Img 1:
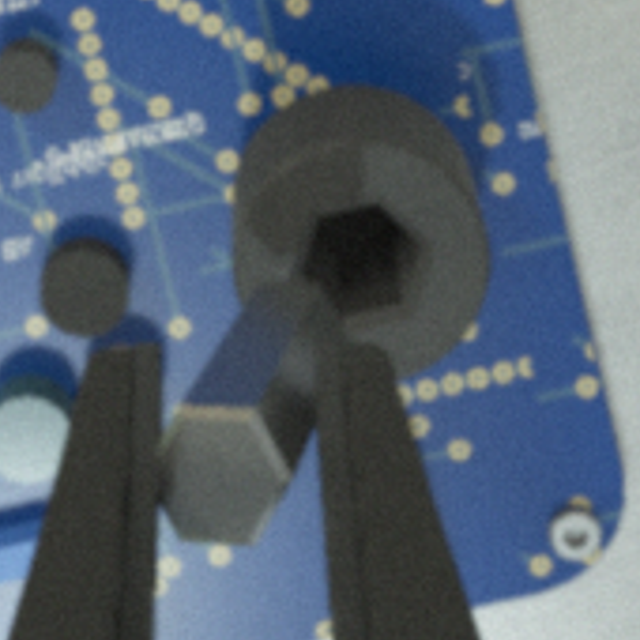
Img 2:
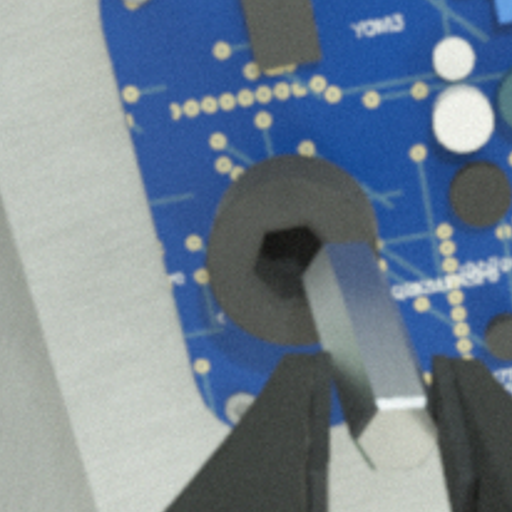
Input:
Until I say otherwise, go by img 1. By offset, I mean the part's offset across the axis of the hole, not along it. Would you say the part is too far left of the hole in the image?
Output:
Yes
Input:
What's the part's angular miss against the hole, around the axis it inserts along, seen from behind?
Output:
13 degrees clockwise
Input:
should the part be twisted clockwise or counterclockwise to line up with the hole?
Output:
counterclockwise
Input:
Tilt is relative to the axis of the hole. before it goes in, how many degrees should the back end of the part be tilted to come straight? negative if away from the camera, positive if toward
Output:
-12°
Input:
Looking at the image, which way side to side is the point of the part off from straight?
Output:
Right
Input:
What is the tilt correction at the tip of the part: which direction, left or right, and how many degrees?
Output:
Left, 9°
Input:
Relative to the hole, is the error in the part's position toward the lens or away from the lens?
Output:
Away from the lens
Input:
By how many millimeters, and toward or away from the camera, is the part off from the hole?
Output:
1.3 mm away from the camera.
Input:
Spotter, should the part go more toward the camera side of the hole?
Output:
Yes
